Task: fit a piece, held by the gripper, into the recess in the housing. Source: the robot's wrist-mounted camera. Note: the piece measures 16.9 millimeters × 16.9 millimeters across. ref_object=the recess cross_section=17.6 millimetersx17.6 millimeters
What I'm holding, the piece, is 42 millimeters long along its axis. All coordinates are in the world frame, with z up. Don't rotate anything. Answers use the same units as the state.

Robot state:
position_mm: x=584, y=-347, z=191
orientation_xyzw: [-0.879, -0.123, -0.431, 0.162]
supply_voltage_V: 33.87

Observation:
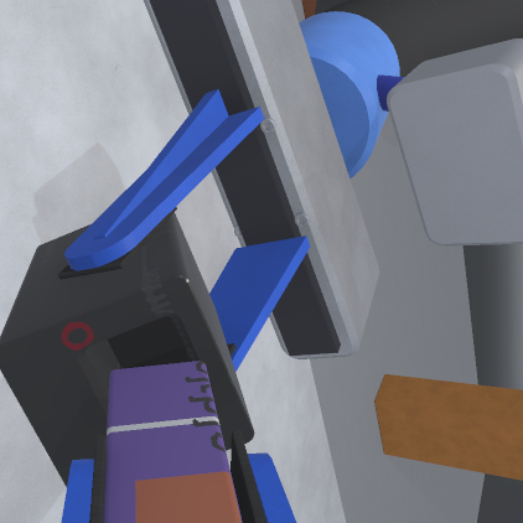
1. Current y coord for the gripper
-347
